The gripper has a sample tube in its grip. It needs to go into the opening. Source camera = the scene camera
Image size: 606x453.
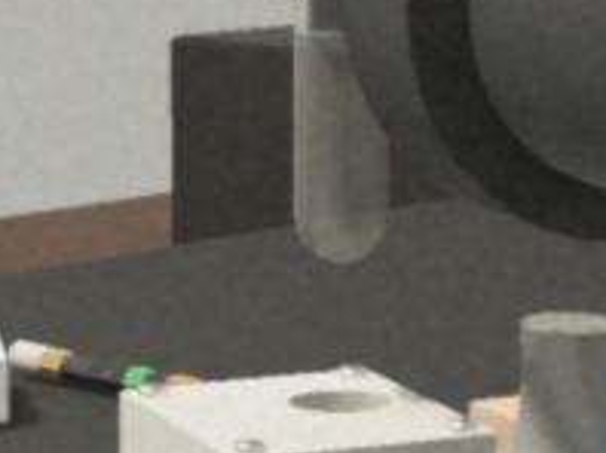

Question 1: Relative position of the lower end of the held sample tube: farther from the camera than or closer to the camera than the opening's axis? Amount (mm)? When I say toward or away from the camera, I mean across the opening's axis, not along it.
Unclear from this view: somewhere between 6.0 mm closer and 8.0 mm farther. A closer look or another angle would help.

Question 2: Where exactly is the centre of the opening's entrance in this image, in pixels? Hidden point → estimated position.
[340, 401]

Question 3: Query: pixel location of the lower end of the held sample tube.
[341, 260]

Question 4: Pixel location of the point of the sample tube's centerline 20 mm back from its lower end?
[341, 169]

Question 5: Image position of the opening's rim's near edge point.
[340, 413]

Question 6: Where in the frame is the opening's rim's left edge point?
[287, 401]

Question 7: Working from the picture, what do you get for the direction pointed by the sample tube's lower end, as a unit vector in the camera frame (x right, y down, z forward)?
[-0.02, 0.98, 0.19]

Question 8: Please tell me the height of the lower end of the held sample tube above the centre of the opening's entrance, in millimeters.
31.6

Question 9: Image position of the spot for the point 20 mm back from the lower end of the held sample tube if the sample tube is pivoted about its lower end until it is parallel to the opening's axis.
[341, 169]

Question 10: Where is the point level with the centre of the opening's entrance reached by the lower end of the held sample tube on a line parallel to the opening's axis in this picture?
[340, 401]

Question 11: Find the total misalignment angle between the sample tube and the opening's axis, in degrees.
0
